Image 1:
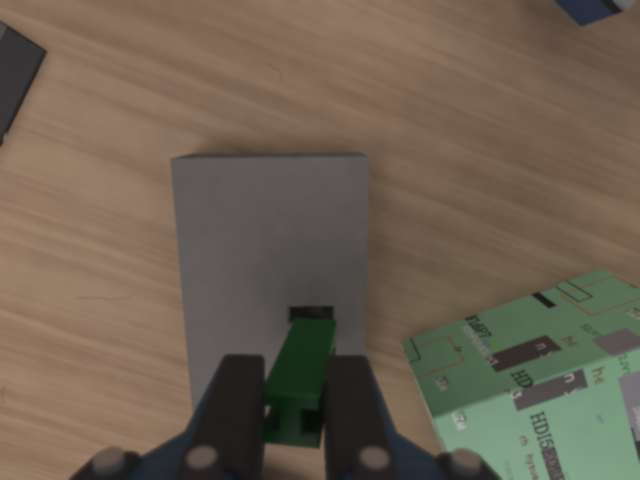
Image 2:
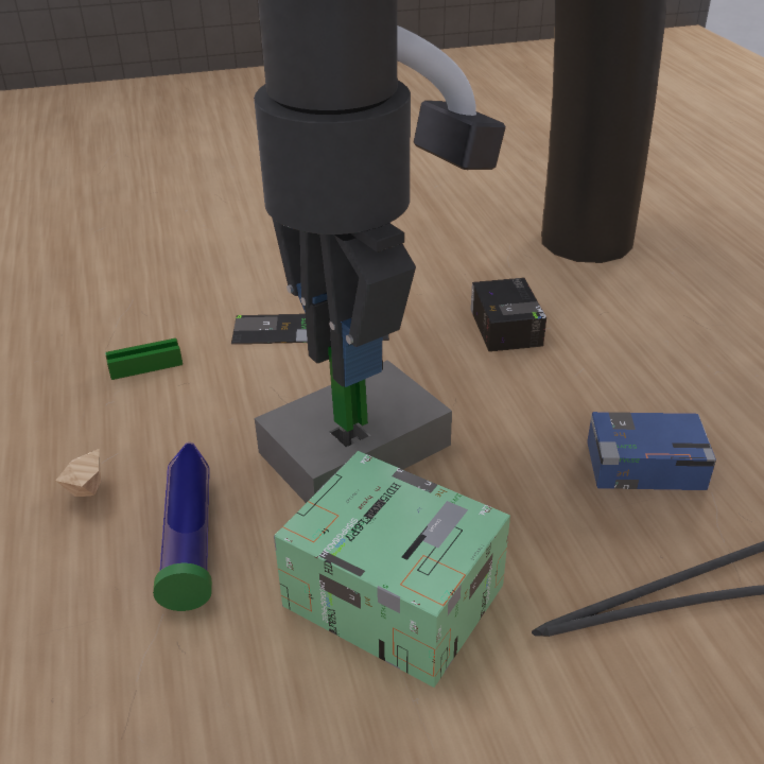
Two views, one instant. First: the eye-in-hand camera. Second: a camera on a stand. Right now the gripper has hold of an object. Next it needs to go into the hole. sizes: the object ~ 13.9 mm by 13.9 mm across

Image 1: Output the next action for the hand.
Tilt the object's tail end 8° right and 4° to the far side, pivoting on its tip. Move the object 1.5 mm left. Then guide it straight in.
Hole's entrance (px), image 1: x=311, y=327
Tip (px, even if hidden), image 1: x=315, y=337
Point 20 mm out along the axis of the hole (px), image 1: x=311, y=355
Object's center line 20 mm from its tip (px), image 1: x=307, y=365
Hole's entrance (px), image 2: x=349, y=433
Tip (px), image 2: x=351, y=423
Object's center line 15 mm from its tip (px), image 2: x=349, y=400
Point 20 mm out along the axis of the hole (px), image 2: x=348, y=406
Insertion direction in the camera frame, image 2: [0.01, 0.80, 0.60]
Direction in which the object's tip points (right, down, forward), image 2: [0.04, 0.88, 0.48]
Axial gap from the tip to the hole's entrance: 8.3 mm
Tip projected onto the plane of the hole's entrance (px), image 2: x=351, y=434
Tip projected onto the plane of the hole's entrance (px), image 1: x=315, y=327
